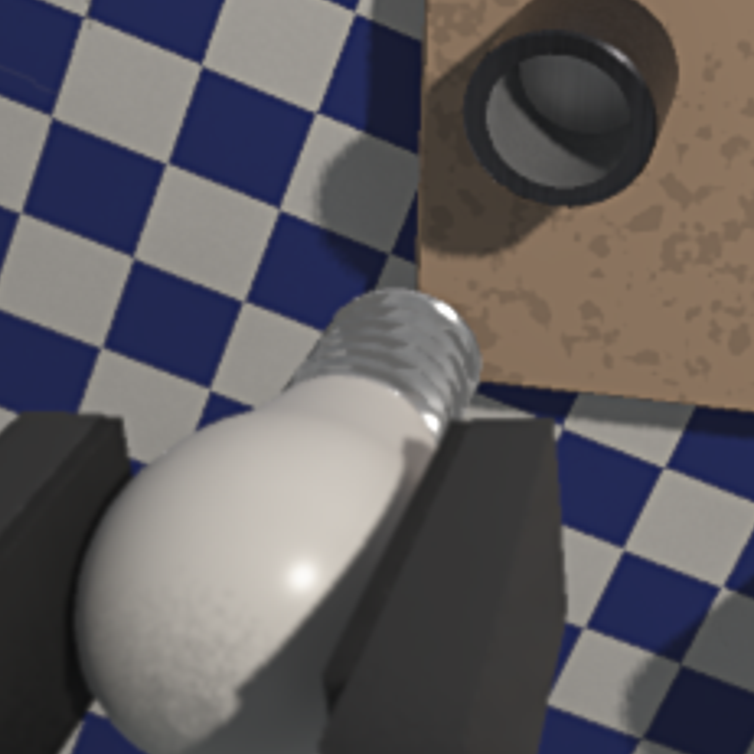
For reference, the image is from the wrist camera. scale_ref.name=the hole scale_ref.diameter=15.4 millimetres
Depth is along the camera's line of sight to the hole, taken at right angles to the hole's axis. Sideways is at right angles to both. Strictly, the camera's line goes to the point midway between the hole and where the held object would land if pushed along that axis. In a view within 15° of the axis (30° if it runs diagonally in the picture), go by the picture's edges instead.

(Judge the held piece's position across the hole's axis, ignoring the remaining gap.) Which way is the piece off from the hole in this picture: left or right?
left
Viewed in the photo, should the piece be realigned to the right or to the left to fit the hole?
Right
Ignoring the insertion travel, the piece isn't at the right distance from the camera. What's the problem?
It's too far from the camera.
